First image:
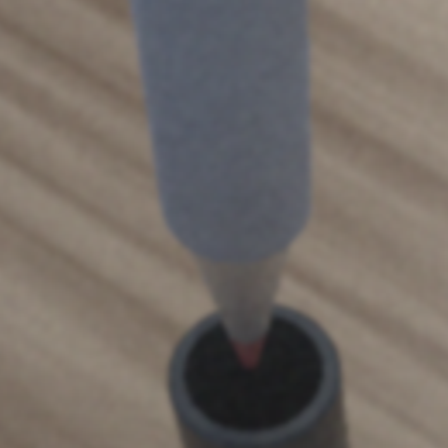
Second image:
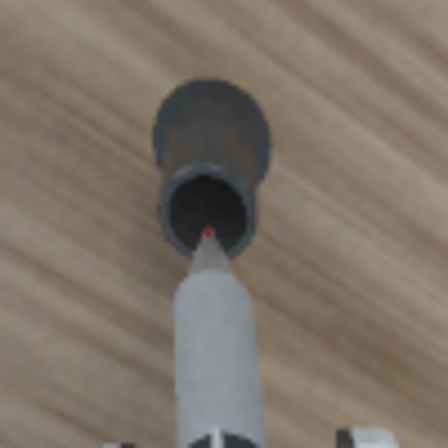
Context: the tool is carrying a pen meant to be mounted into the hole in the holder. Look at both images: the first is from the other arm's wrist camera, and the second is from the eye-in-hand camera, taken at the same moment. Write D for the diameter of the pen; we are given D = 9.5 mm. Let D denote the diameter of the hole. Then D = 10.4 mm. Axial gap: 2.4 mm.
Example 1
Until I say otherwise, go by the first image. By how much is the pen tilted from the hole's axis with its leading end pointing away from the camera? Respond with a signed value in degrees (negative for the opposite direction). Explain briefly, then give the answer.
If it were straight, the pen would be seen about 33° from end-on
It's seen about 31° from end-on
Its rear end leans 33 - 31 = 2° nearer to the camera, so its leading end points further from the camera
Final answer: 2
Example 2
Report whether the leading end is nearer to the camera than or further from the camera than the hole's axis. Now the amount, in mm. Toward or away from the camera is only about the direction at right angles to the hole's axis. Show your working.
The first image: leading end at (249, 362), hole at (253, 371)
The second image: leading end at (207, 230), hole at (207, 216)
Let g be the gap along the axis, d the offset away from the first image's camera, and s the offset to the right in the first image
s ≈ -0.1 mm
In the first image it looks 0.7 mm out along the axis: 0.54 g + 0.84 d = 0.7
In the second image it looks 1.6 mm out along the axis: 0.41 g - 0.85 d - 0.34 s = 1.6
Solving: g = 2.4 mm, d = -0.7 mm
Final answer: 0.7 mm nearer
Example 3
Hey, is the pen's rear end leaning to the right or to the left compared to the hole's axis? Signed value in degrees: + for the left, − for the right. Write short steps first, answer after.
Leading end at (249, 362)
30 mm back along its center line: (227, 92)
If it were straight, that would be at (198, 77)
The difference has a component of 26.1 px to the right
At about 17.5 px/mm, that's 26.1 / 17.5 = 1.5 mm
Its rear end leans asin(1.5 / 30) = 3° that way, so its leading end points to the left
Final answer: -3
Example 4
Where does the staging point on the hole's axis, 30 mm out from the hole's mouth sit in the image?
(204, 96)
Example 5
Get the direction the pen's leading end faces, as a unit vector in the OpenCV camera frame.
[-0.06, 0.39, 0.92]
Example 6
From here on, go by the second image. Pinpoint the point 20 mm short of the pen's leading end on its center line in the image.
(213, 310)
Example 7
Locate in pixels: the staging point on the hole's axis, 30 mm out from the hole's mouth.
(200, 331)
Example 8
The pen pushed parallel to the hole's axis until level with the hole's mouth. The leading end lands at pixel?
(208, 221)
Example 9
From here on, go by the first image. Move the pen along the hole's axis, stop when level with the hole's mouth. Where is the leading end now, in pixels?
(253, 380)
